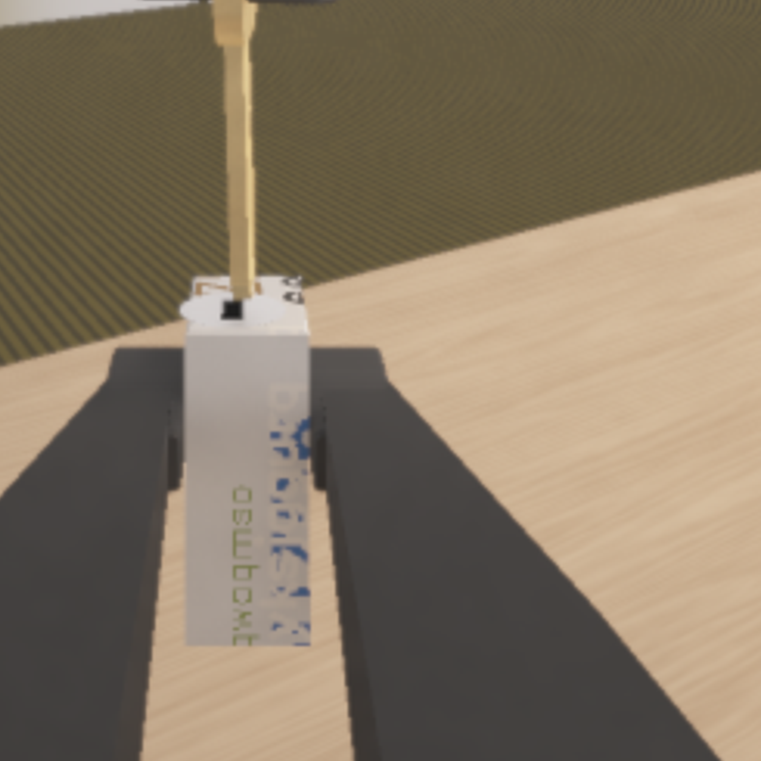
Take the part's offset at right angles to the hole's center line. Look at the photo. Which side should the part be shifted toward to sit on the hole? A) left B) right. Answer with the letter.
A

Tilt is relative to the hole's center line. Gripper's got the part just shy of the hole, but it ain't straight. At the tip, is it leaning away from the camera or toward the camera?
Away

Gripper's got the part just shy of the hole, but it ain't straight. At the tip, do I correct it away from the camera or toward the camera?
Toward
